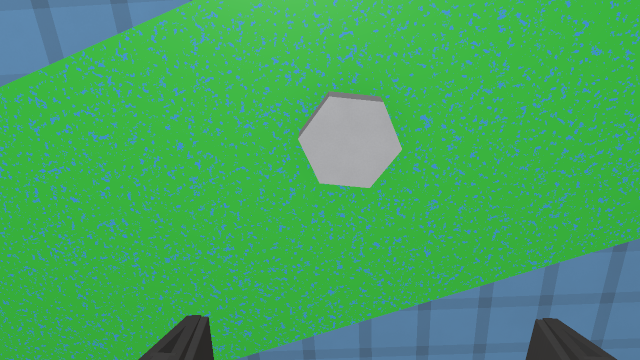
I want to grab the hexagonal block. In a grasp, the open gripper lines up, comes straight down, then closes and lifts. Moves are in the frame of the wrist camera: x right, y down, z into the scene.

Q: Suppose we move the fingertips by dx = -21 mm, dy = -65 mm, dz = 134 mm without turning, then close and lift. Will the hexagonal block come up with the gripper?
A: No

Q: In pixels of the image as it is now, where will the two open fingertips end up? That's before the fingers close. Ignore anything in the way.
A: [236, 135] and [374, 136]

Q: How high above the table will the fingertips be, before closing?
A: 9 mm

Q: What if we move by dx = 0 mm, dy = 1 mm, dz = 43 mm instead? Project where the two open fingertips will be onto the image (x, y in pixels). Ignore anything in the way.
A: [243, 297] and [468, 299]

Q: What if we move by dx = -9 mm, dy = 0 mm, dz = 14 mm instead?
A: [192, 321] and [470, 323]
